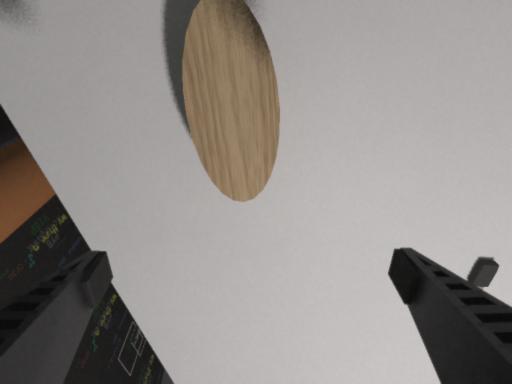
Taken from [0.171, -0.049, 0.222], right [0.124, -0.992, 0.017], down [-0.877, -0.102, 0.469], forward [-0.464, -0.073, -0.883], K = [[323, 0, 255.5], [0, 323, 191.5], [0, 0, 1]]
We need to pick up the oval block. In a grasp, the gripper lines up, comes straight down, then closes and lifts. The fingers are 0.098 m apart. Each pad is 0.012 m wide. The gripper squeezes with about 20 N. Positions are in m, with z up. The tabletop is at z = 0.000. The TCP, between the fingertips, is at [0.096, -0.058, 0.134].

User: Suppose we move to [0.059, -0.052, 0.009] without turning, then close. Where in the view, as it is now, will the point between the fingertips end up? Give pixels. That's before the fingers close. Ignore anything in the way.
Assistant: [236, 190]

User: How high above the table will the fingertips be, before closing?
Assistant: 0.009 m

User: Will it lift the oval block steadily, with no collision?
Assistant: No
